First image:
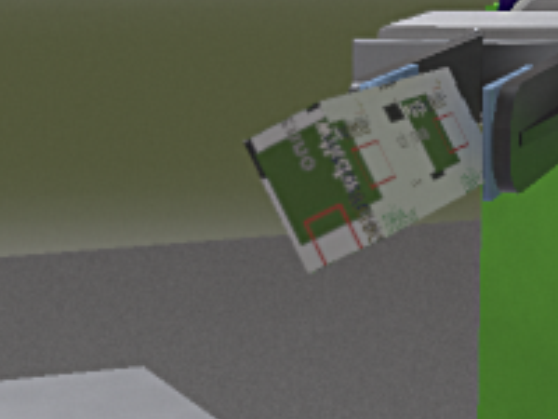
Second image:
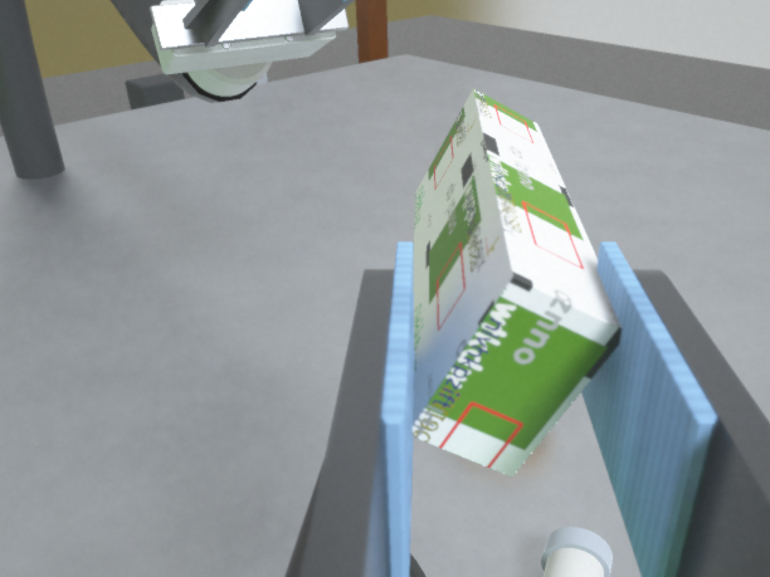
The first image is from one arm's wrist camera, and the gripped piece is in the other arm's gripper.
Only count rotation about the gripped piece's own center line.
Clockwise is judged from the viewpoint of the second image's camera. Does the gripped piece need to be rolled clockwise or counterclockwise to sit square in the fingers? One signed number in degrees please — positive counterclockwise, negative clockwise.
28
